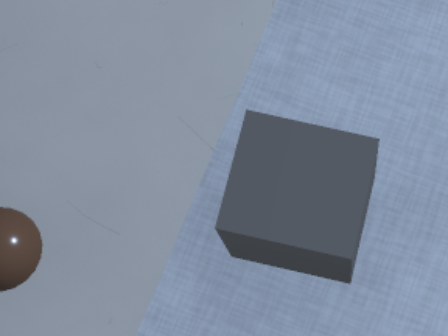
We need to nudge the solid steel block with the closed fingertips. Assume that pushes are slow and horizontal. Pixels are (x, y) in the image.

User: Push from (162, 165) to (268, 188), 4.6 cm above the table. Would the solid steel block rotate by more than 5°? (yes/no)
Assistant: no
